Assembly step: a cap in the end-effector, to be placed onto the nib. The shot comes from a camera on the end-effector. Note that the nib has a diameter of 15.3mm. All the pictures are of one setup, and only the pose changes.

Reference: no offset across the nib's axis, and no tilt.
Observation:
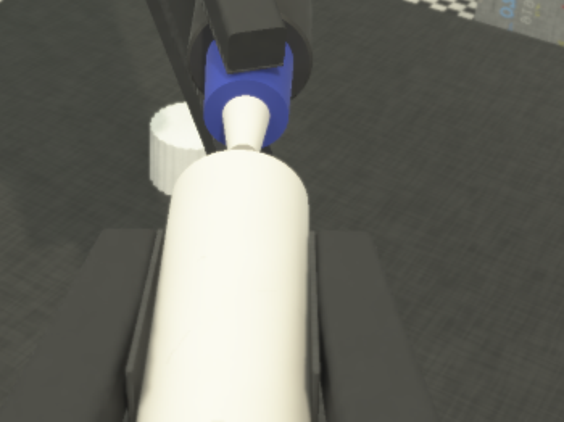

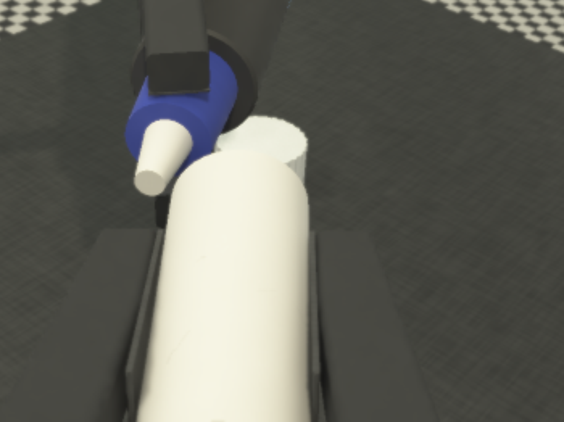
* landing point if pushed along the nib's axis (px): (242, 197)
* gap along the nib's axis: 2 mm

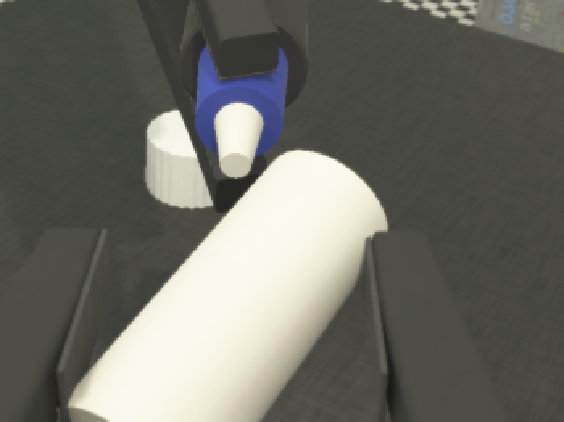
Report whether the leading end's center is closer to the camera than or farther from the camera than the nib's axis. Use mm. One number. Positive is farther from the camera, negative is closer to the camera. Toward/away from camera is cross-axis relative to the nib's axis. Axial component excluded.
0
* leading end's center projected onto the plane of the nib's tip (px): (325, 169)
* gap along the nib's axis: 9 mm

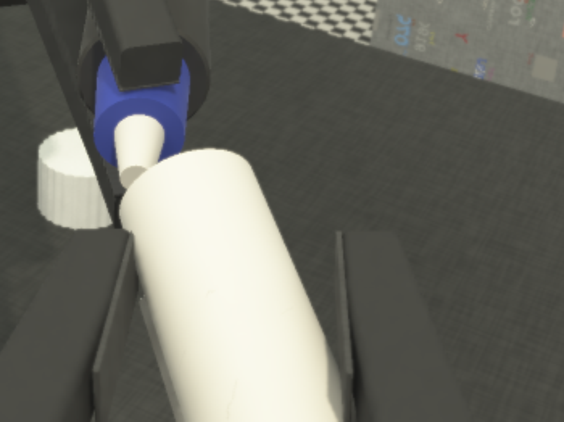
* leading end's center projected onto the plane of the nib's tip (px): (187, 179)
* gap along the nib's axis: 4 mm

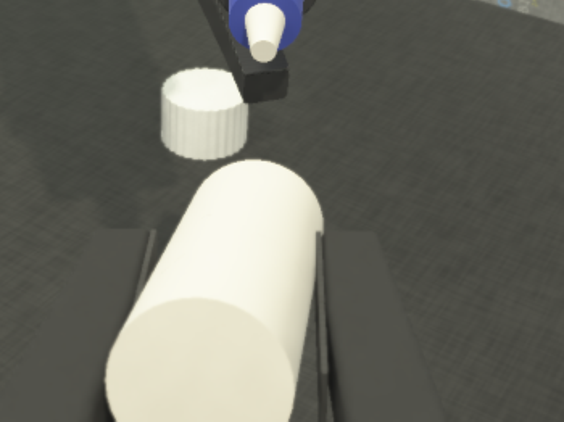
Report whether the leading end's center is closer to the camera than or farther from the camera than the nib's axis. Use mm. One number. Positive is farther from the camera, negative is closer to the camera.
2
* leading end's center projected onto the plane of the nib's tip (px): (263, 62)
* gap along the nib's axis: 45 mm

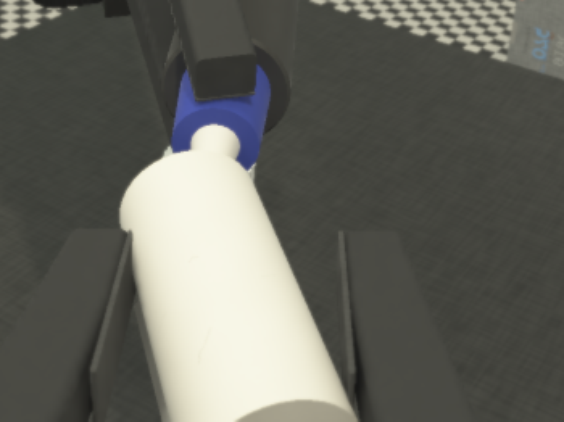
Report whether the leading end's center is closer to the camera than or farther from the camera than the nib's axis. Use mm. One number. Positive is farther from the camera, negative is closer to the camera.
1
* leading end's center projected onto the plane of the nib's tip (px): (191, 187)
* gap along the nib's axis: 5 mm

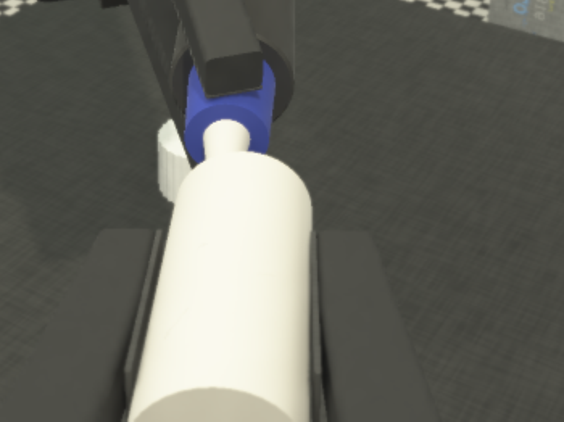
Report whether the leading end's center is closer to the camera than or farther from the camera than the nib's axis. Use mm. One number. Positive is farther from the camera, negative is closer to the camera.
-3
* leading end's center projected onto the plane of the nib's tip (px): (246, 165)
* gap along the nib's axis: 11 mm

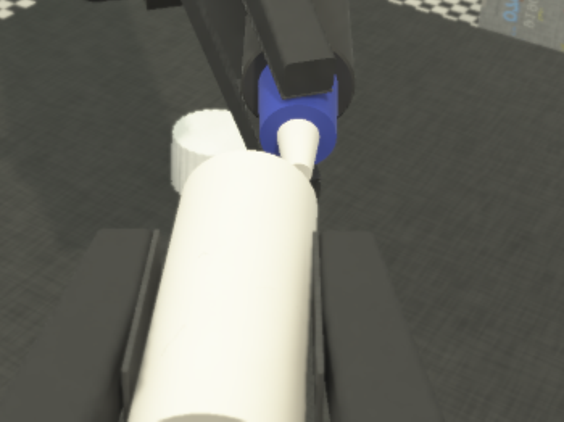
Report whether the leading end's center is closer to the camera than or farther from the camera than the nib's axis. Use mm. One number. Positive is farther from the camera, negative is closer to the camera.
-13
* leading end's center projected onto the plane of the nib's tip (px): (255, 107)
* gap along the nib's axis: 25 mm
